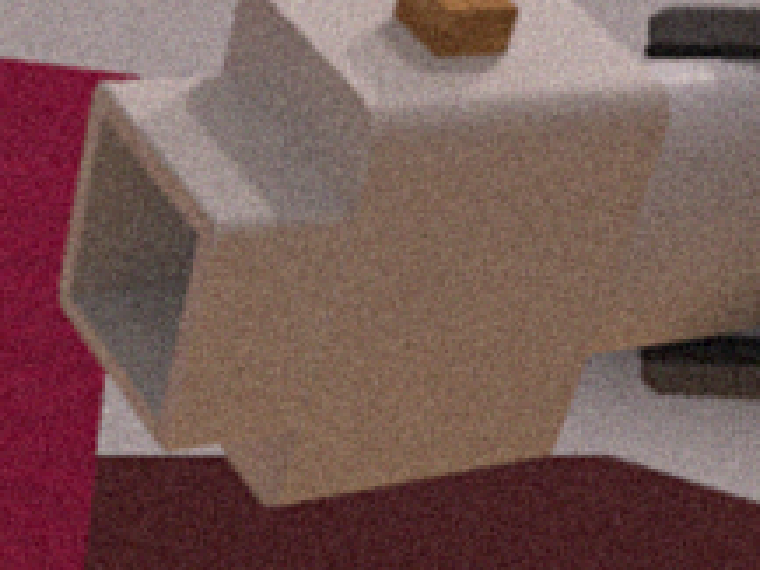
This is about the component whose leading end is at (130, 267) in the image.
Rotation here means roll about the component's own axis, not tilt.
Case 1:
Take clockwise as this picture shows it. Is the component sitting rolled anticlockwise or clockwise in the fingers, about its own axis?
clockwise

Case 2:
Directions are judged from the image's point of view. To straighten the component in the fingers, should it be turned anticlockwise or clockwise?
anticlockwise

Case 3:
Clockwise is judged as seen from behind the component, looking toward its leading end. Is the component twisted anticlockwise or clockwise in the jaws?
anticlockwise

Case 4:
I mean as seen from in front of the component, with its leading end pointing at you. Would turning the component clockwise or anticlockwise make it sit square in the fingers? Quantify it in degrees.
anticlockwise, 26°
